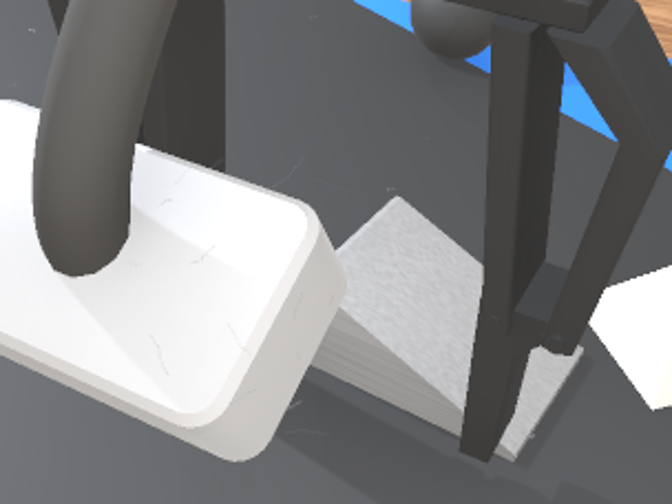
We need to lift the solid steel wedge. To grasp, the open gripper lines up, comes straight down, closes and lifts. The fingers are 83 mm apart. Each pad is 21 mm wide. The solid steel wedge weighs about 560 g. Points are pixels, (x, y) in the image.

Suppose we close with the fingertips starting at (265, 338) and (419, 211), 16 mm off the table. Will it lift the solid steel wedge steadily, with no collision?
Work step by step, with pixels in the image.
Way in: clear.
The fingers overlap it by 18 mm from their tips.
Width at the pads: 51 mm
Once gripped, the pads press on it head-on.
Weight: about 560 g
Center of mass: (420, 319), 25 mm horizontally from the middle of where it's gripped
The pads can hold that.
Answer: Yes.
